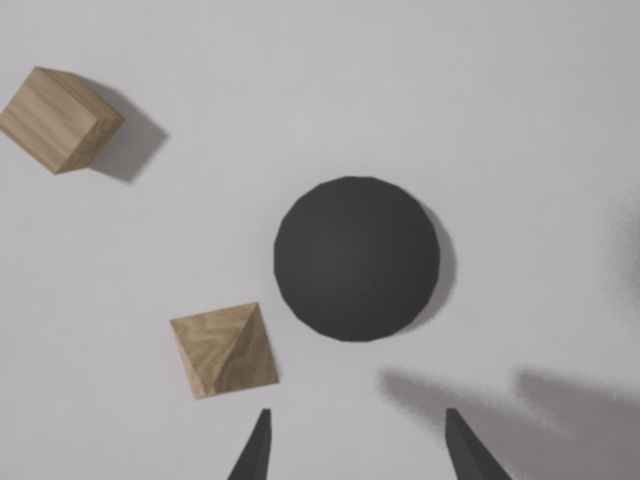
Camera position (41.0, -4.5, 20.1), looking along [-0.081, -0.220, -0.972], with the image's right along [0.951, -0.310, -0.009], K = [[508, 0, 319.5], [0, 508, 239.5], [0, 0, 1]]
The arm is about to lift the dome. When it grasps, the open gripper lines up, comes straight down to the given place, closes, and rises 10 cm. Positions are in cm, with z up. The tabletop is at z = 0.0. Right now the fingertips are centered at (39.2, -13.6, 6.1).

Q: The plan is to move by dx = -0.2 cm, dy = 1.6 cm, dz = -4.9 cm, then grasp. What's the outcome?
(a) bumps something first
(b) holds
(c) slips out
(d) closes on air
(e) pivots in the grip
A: a

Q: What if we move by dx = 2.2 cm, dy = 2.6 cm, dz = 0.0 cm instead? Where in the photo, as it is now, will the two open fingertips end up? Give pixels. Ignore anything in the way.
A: (312, 328) and (495, 328)

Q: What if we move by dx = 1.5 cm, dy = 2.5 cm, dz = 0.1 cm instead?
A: (290, 338) and (473, 338)

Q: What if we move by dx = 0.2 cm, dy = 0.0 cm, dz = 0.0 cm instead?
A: (277, 421) and (451, 420)

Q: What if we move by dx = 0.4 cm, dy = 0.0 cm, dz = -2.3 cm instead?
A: (289, 382) and (442, 381)
